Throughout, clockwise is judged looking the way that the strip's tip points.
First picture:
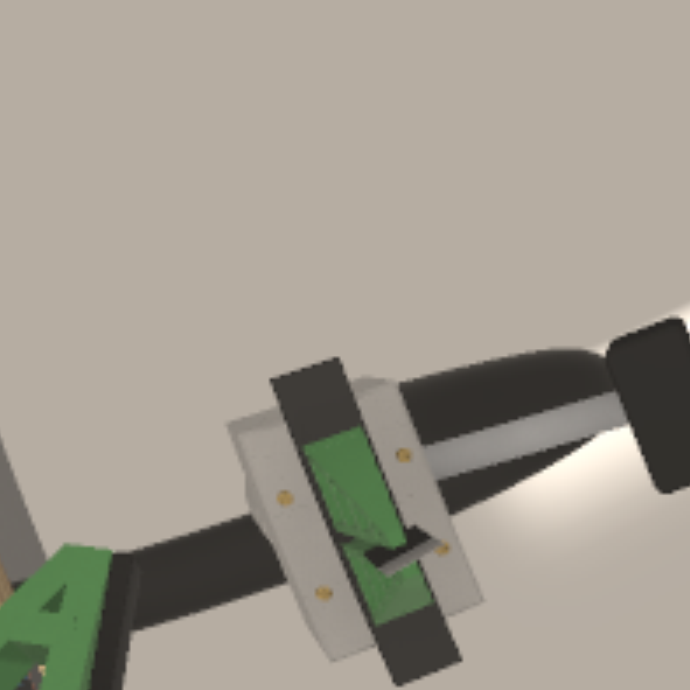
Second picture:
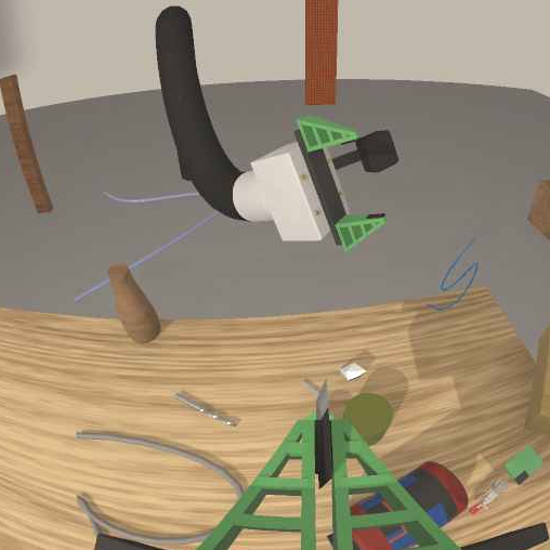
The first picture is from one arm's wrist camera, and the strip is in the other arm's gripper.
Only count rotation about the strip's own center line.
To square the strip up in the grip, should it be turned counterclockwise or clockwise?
counterclockwise

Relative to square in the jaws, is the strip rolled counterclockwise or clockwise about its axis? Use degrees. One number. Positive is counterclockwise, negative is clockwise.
-8.7

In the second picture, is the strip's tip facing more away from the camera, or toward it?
away
